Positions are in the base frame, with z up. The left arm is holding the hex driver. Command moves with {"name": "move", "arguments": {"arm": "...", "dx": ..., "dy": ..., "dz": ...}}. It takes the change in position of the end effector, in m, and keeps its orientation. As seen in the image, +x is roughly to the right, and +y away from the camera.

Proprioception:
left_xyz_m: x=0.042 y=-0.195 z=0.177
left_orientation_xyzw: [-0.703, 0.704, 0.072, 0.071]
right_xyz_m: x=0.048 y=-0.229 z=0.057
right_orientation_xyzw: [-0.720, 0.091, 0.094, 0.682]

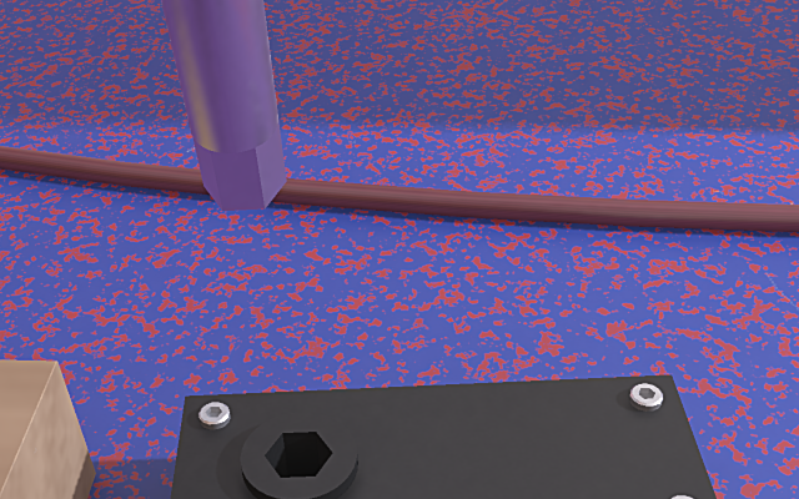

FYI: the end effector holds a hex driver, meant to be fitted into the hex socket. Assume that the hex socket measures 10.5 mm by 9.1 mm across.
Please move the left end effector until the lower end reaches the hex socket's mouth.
{"name": "move", "arguments": {"arm": "left", "dx": 0.002, "dy": 0.000, "dz": -0.048}}
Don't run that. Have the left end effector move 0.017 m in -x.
{"name": "move", "arguments": {"arm": "left", "dx": -0.017, "dy": 0.000, "dz": 0.000}}
